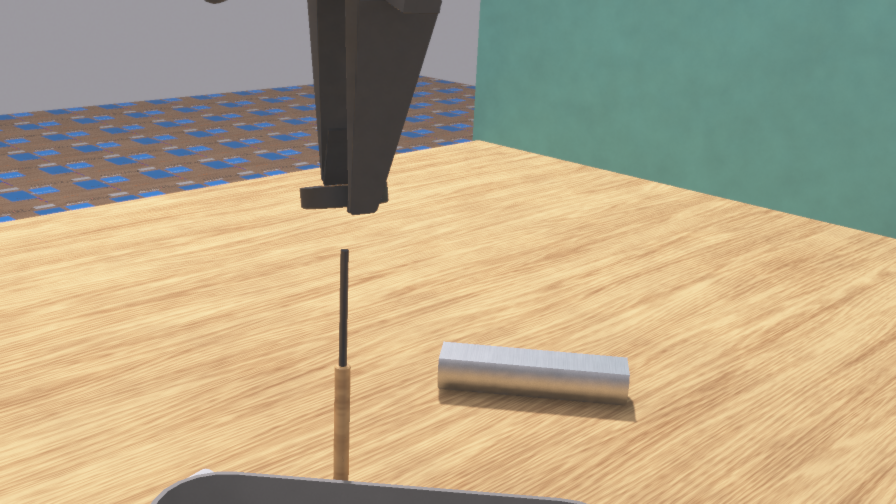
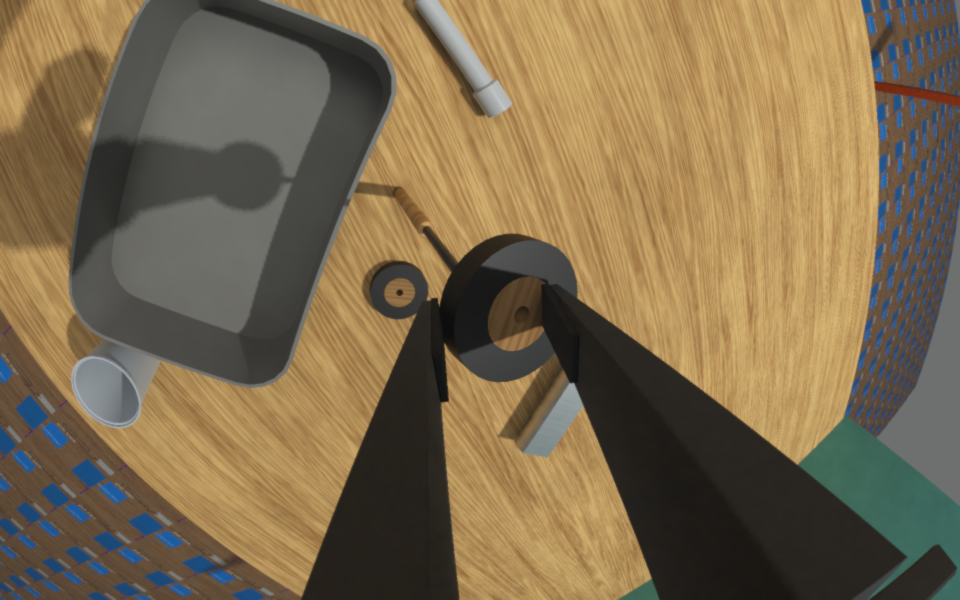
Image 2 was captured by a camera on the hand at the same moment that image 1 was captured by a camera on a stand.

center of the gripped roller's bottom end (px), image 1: (345, 205)
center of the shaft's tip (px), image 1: (344, 250)
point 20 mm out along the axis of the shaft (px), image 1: (345, 208)
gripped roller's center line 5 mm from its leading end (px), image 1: (344, 194)
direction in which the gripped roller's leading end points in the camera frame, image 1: [0.07, 0.99, 0.11]
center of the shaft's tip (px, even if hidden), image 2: (460, 275)
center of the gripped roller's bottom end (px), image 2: (502, 303)
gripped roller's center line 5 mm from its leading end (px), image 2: (512, 309)
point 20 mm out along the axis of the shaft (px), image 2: (478, 299)
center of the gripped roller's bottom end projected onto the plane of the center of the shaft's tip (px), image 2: (481, 279)
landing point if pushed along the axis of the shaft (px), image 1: (344, 245)
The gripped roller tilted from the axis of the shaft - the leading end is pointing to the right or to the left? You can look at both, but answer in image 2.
left
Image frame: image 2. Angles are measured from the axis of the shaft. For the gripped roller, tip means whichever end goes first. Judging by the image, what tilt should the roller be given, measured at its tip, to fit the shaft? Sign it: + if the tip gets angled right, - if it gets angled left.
14°
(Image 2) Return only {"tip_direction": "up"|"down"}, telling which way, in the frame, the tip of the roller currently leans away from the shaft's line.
{"tip_direction": "down"}
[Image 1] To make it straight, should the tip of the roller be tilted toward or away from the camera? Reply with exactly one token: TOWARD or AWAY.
AWAY
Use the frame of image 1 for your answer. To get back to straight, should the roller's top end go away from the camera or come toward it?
Toward
